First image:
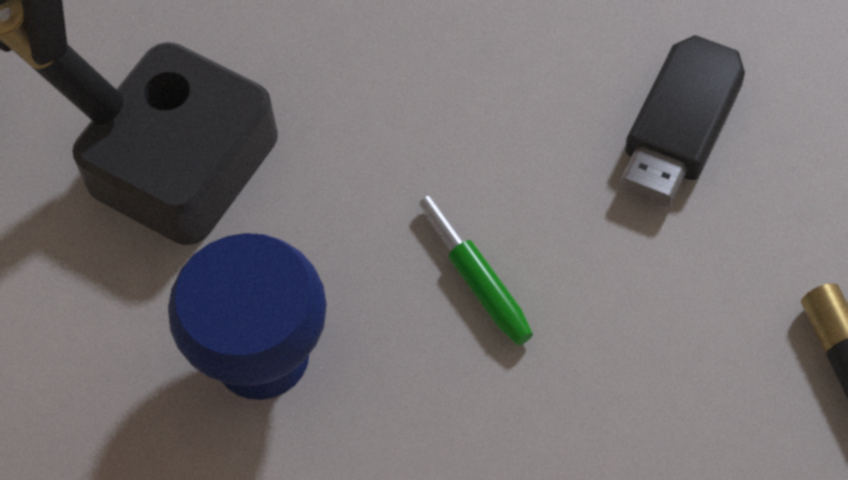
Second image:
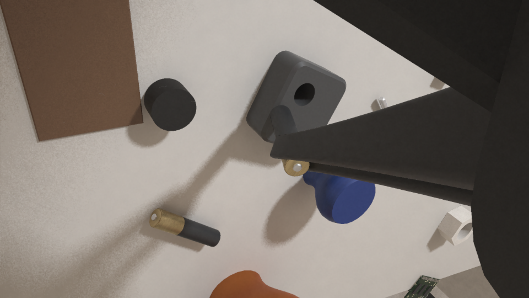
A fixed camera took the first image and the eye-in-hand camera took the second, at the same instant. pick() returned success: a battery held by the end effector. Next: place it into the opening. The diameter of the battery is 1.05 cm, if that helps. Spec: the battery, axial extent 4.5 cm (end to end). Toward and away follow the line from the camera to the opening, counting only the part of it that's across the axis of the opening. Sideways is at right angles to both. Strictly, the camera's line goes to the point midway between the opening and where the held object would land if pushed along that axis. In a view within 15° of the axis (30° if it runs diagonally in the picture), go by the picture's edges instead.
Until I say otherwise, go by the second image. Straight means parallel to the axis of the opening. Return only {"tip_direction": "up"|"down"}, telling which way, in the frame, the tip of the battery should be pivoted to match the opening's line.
{"tip_direction": "down"}

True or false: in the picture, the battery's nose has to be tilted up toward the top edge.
False

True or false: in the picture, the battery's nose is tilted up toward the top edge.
True

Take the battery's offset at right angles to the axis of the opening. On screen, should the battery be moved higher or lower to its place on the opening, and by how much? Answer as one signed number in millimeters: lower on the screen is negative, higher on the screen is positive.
+14.9 mm

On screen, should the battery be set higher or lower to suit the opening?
higher

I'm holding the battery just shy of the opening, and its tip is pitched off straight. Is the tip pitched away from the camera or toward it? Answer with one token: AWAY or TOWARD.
AWAY

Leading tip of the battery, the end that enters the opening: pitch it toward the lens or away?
Toward the lens

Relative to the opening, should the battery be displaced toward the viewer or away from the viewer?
Away from the viewer

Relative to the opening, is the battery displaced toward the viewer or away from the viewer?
Toward the viewer

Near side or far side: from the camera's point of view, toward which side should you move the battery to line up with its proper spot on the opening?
Far side
